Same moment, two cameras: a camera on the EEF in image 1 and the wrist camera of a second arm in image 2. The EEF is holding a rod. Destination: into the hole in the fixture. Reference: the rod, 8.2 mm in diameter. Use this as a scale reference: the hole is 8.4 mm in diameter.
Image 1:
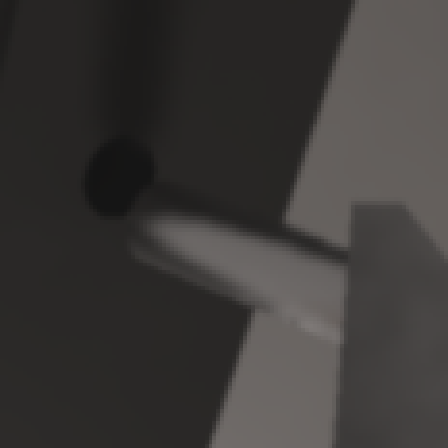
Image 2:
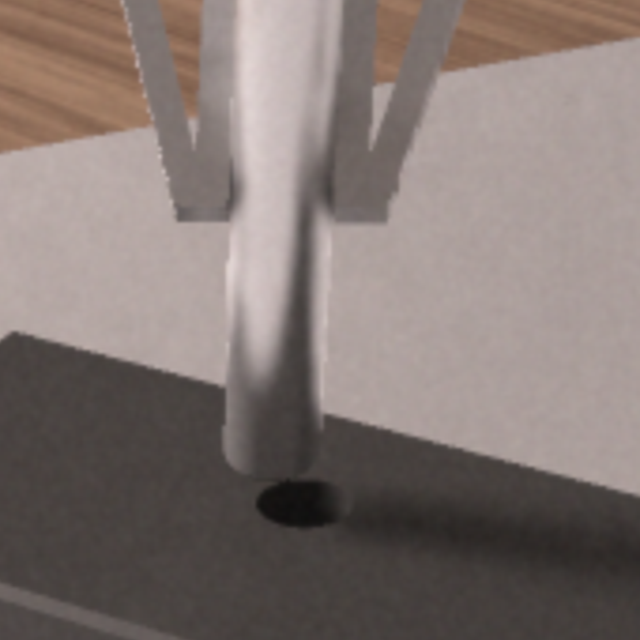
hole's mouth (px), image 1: (120, 177)
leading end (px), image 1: (149, 218)
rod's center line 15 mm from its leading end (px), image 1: (266, 263)
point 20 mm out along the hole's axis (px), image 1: (251, 250)
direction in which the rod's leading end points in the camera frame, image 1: [-0.77, -0.36, 0.52]
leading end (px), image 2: (271, 461)
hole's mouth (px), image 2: (304, 503)
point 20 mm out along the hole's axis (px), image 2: (311, 289)
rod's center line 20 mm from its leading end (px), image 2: (279, 261)
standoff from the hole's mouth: 4.2 mm
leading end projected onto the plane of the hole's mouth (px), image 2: (270, 503)
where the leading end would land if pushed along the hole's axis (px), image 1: (125, 204)
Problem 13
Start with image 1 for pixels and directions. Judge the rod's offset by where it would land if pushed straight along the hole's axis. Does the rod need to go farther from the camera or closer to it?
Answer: Closer to the camera, by 2.1 mm.
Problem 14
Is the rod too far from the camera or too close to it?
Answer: Too far from the camera, by 2.1 mm.
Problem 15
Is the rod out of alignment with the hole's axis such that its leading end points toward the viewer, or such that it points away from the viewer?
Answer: toward
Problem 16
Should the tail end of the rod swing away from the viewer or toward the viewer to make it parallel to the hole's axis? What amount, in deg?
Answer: 6° toward
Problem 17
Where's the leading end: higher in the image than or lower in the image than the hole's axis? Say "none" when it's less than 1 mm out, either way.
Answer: lower
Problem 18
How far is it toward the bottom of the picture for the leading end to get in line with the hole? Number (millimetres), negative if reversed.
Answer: -2.0
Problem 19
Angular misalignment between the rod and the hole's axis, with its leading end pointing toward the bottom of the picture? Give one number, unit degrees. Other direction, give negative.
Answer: 6
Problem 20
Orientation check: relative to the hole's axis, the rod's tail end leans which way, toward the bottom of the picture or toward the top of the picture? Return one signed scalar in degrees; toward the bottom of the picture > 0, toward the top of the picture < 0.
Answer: -6
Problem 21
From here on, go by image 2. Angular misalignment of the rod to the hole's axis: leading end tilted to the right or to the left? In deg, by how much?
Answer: 1° left
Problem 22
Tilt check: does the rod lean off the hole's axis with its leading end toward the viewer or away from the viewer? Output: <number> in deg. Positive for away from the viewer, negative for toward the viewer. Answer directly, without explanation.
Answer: 8
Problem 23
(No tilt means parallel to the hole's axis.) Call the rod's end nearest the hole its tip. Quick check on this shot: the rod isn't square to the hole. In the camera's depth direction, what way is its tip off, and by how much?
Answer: Away from the camera, 8°
